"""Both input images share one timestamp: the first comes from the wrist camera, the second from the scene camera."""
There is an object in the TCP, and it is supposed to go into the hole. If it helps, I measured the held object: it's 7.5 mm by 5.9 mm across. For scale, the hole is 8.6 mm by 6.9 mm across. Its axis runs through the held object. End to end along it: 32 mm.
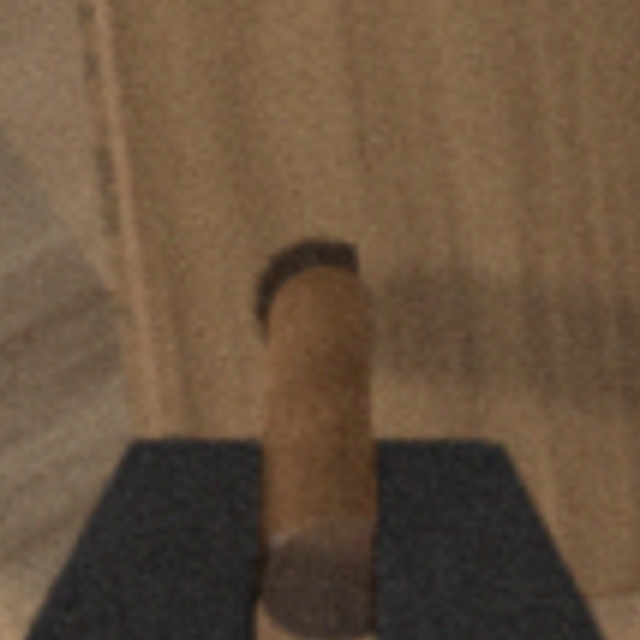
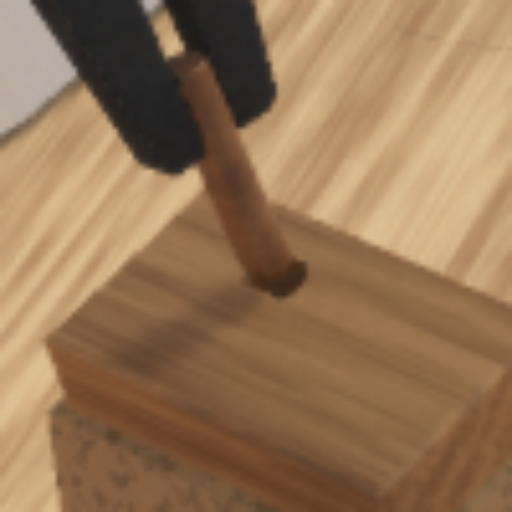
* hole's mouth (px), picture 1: (324, 305)
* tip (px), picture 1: (330, 319)
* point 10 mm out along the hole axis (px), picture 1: (330, 336)
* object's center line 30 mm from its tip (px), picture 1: (332, 561)
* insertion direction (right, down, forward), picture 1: [-0.04, -0.11, 0.99]
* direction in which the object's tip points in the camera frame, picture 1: [0.00, -0.33, 0.94]
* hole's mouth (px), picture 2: (275, 277)
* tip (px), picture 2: (267, 266)
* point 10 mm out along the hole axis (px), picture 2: (256, 223)
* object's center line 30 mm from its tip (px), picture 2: (184, 80)
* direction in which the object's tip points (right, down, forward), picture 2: [0.37, 0.74, 0.56]
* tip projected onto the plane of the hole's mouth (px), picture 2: (270, 277)
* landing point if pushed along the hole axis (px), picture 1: (328, 313)
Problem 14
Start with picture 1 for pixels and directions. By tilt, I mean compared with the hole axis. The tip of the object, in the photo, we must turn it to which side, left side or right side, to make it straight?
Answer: left
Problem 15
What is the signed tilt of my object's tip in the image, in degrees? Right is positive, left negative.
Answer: 2°
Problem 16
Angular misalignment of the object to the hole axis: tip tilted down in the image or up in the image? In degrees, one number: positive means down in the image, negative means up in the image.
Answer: -13
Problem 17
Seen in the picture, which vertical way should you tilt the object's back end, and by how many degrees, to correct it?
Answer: Up, 13°
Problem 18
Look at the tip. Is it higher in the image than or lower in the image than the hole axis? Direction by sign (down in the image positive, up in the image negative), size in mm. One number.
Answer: 1
